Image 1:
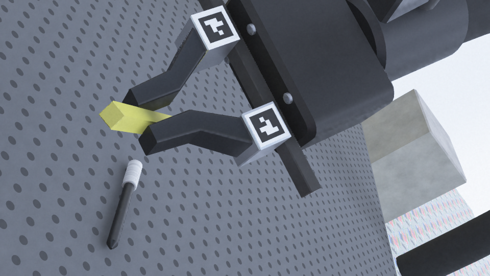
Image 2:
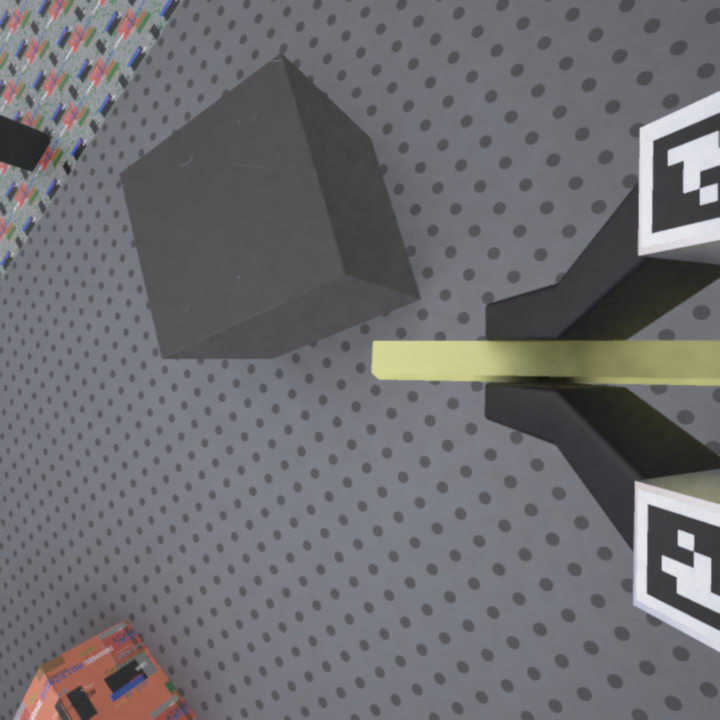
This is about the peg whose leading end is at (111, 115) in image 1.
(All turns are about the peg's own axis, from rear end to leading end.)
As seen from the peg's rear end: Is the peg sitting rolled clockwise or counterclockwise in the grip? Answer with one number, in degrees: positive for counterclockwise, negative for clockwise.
-13.5
